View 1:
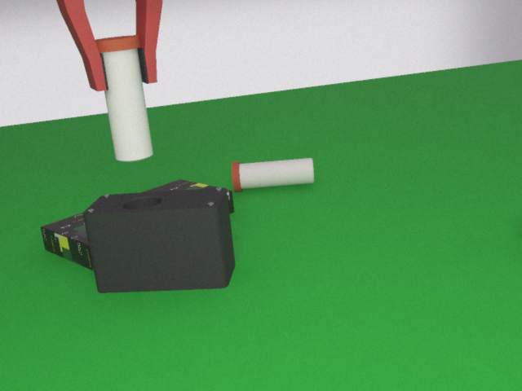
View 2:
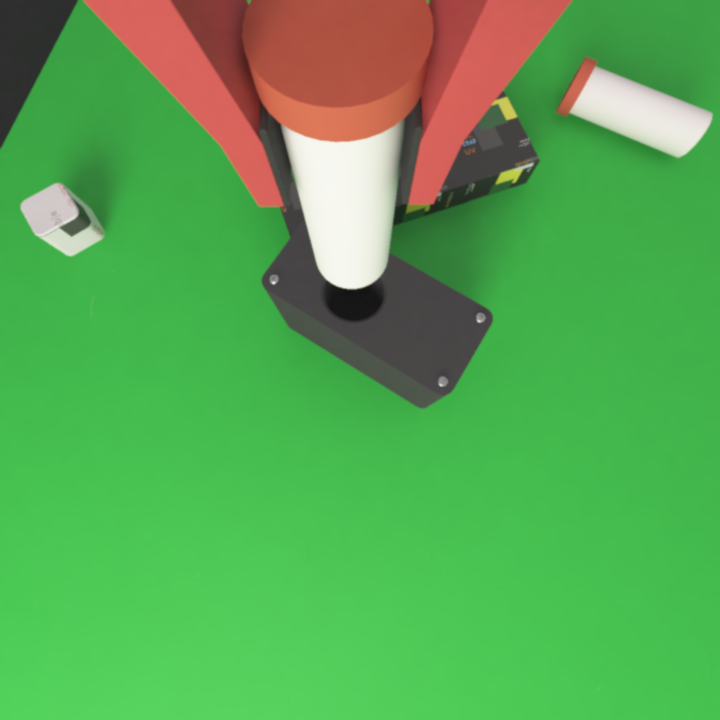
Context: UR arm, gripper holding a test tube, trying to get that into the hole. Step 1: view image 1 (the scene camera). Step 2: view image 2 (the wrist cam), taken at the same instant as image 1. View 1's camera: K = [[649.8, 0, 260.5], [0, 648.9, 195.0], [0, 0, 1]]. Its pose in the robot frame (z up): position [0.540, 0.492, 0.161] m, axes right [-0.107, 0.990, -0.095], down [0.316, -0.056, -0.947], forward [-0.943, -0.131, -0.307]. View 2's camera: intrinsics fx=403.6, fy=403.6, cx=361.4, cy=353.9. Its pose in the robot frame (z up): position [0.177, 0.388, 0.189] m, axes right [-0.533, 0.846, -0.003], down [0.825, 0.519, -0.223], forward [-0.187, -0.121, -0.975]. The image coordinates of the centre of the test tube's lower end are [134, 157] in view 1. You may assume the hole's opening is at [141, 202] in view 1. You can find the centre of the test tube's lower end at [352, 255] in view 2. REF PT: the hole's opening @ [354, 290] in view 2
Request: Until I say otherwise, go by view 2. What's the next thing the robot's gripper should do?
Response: It's lined up and straight, so guide it straight in.
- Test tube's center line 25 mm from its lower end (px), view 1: [128, 121]
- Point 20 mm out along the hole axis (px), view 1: [137, 174]
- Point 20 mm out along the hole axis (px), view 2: [352, 271]
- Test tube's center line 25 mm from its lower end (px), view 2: [349, 216]
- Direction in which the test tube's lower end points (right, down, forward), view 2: [0.00, 0.22, 0.98]
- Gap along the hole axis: 32.6 mm
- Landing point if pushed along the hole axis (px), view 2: [354, 290]
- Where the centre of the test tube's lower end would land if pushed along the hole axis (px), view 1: [141, 202]
